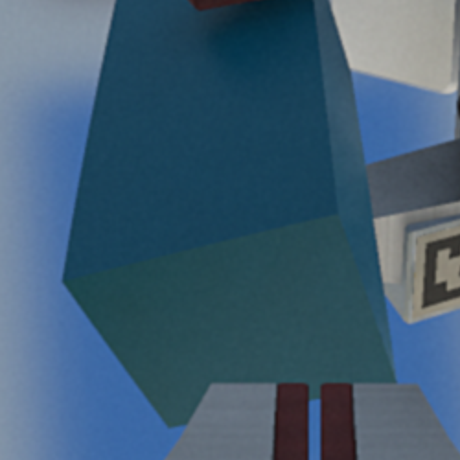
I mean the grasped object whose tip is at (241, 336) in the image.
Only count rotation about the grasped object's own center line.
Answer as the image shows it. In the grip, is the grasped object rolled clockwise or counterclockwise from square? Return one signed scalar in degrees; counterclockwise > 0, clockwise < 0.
14
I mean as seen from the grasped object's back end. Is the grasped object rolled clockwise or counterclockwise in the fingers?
clockwise
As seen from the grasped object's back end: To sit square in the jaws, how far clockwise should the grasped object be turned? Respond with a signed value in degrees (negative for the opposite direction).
-14
